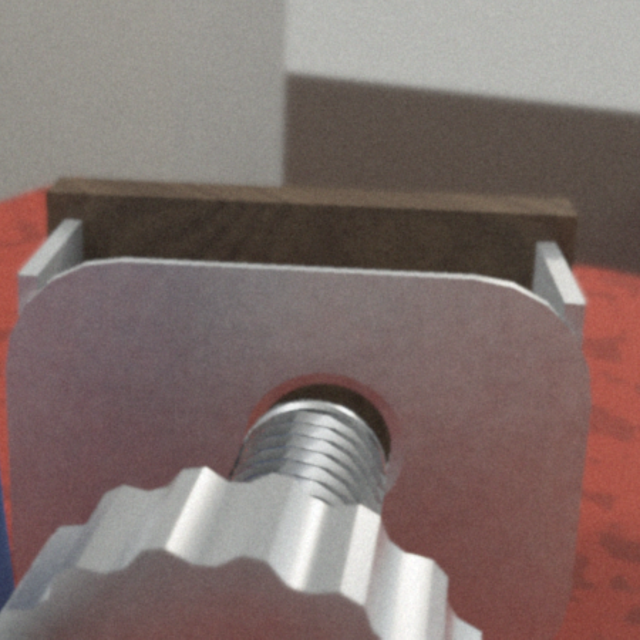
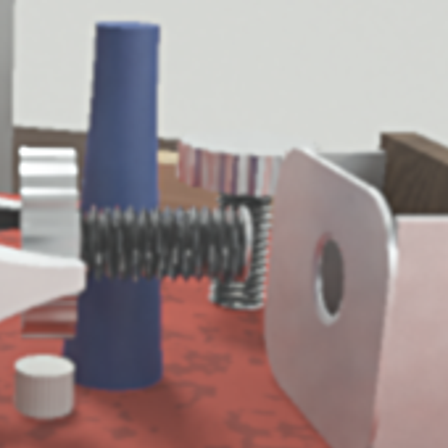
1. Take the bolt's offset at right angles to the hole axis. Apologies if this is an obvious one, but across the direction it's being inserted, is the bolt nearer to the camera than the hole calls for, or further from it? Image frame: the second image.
nearer
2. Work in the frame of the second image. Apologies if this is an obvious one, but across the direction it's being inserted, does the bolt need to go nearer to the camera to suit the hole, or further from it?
further
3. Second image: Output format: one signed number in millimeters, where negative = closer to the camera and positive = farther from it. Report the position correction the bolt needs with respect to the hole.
1.7
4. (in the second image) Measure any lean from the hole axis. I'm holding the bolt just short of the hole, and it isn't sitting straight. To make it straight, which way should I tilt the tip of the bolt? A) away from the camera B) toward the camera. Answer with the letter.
A
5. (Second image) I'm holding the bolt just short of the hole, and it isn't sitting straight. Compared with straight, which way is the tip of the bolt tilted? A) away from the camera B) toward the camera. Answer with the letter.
B
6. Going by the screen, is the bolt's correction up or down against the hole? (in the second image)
The correction is down on the screen.
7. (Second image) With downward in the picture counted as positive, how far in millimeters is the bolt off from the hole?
-8.9 mm
